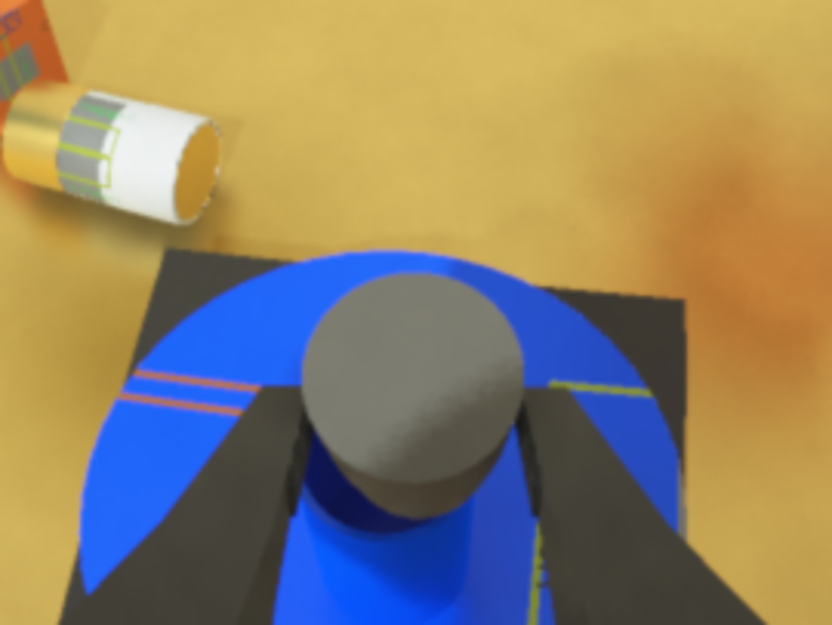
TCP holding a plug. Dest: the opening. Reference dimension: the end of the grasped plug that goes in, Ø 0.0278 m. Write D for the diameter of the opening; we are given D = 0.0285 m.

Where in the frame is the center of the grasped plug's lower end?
x=419, y=448
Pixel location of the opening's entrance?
x=384, y=455
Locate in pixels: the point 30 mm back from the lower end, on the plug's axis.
x=414, y=393
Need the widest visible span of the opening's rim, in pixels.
168 px
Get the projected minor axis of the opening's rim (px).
151 px
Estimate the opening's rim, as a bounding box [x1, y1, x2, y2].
[300, 381, 468, 533]
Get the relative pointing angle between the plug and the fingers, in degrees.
41 degrees
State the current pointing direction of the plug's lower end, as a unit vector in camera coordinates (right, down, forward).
[0.02, 0.45, 0.89]
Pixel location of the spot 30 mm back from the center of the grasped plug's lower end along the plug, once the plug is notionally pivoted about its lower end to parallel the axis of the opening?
x=417, y=358
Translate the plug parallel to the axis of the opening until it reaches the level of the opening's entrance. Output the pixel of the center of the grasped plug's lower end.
x=419, y=459
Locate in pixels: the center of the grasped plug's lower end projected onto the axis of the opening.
x=383, y=443
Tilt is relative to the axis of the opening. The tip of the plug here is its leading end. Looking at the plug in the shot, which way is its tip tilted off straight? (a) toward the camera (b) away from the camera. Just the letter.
b
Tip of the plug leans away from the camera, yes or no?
Yes
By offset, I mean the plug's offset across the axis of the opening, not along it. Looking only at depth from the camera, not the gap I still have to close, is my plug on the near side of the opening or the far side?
It's on the near side.
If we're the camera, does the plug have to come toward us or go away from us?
away from us
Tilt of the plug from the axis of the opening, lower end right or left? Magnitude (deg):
right, 1 degree
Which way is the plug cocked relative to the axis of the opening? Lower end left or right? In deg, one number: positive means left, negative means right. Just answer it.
-1
